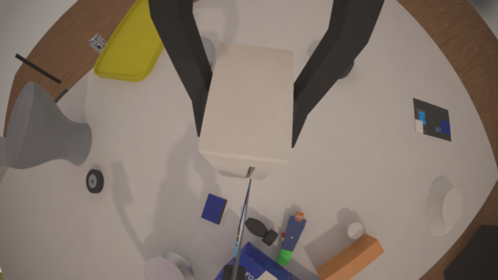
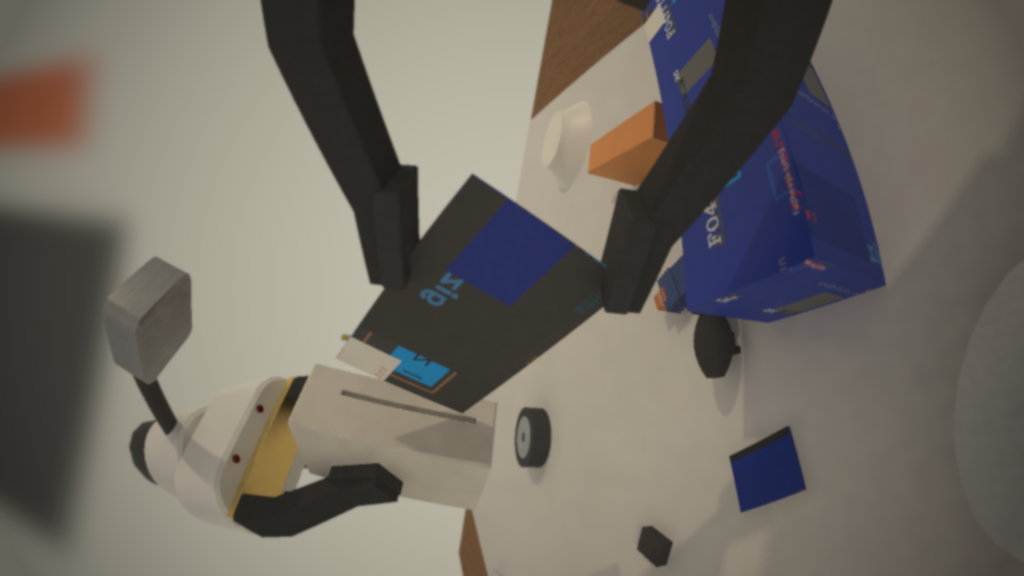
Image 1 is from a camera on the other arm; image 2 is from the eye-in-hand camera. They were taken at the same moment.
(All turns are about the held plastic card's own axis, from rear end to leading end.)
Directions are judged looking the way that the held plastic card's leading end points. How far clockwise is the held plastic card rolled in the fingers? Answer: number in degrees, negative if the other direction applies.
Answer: -5
